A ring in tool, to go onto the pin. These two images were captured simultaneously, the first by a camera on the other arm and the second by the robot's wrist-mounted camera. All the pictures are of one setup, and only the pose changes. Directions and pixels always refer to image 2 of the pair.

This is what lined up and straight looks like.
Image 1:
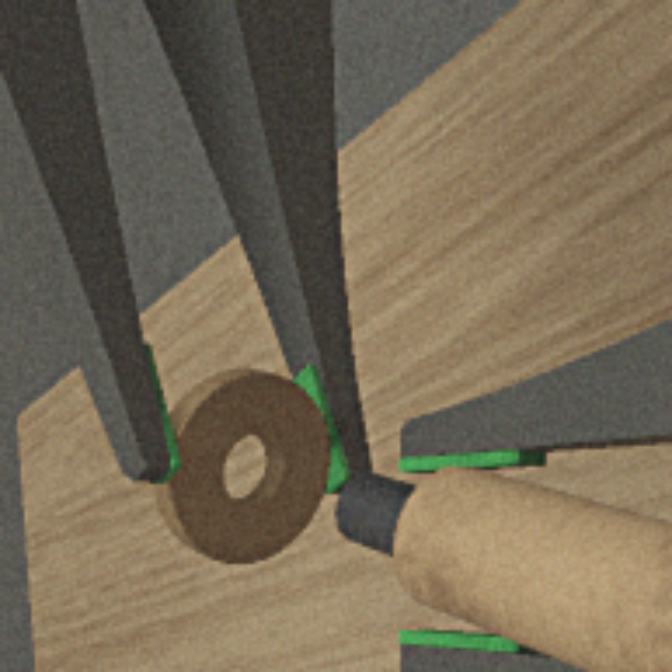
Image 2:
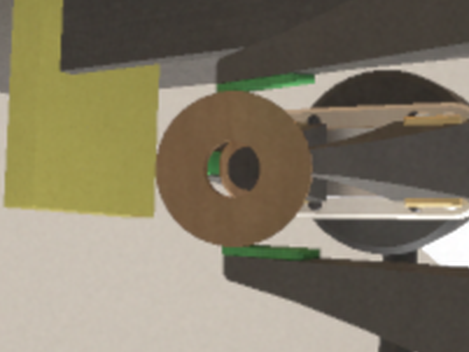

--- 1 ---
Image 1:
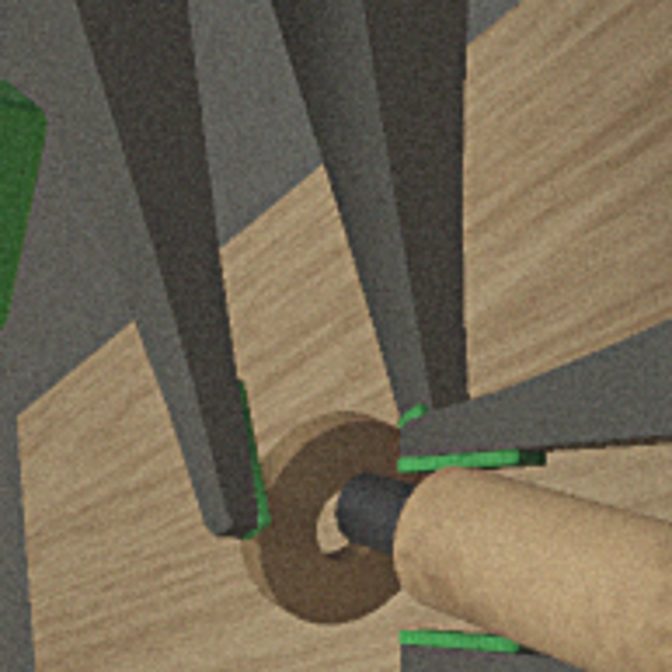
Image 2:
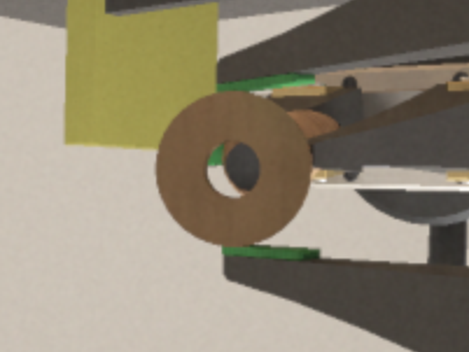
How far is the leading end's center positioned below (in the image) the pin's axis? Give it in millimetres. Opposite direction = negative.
0.5
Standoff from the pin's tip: 1.6 mm

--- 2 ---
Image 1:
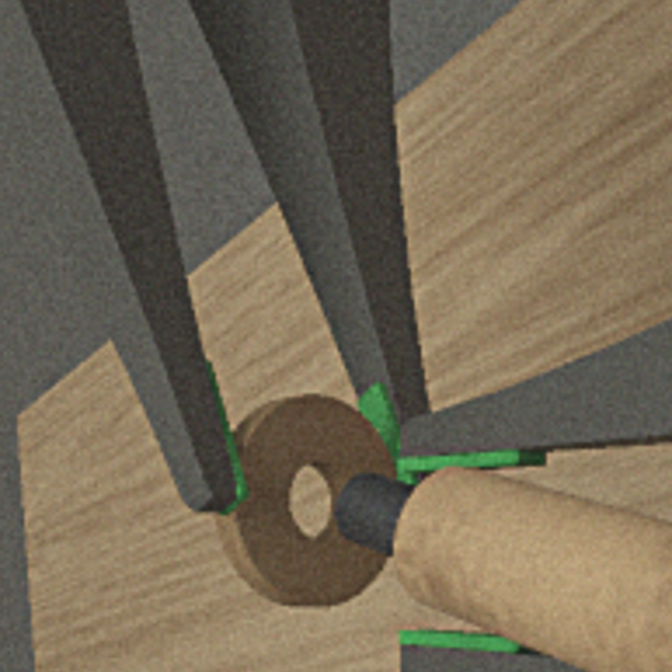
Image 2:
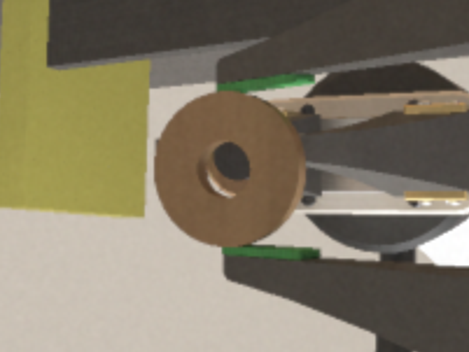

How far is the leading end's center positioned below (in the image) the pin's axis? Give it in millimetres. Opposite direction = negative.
2.5
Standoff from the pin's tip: 5.7 mm

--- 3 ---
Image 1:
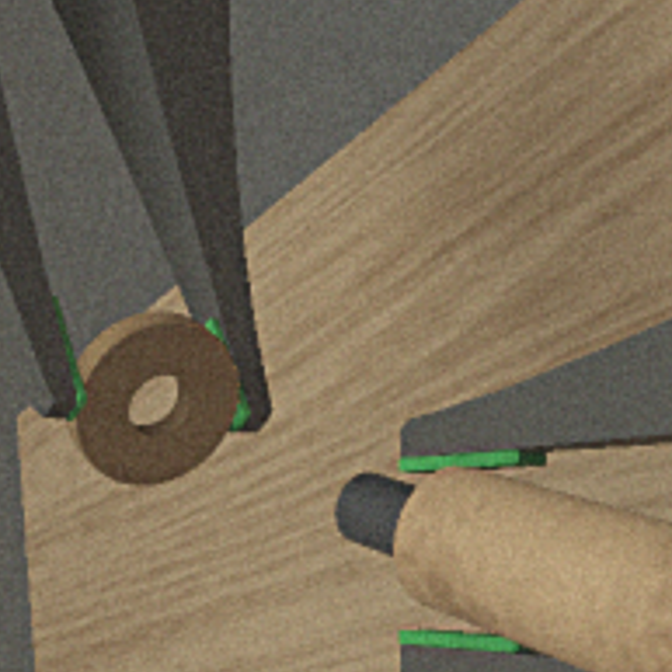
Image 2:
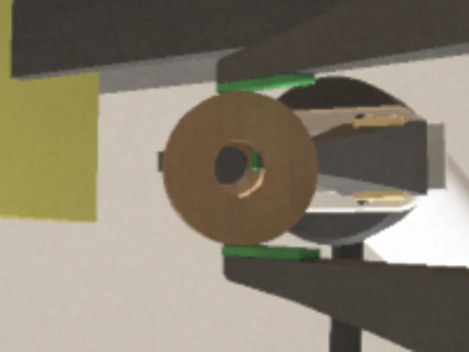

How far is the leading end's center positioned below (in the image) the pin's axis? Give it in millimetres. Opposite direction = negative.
1.0
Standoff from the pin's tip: 50.0 mm

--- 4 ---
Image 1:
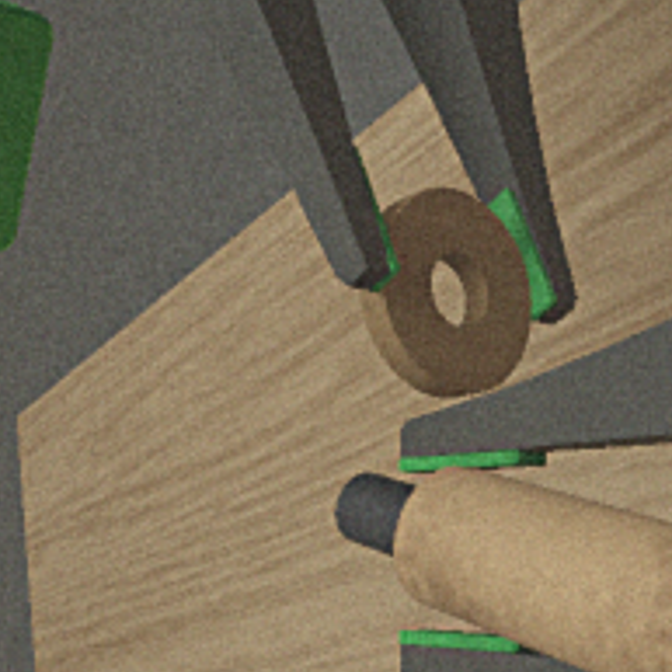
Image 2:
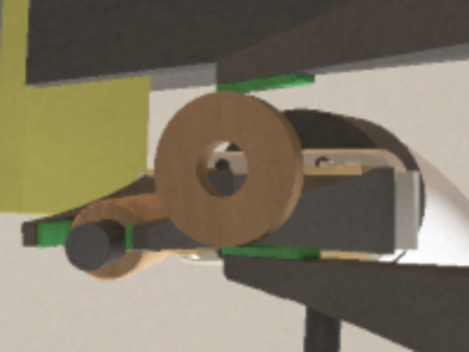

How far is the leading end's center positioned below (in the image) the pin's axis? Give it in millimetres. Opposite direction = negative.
-15.2
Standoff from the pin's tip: 4.7 mm
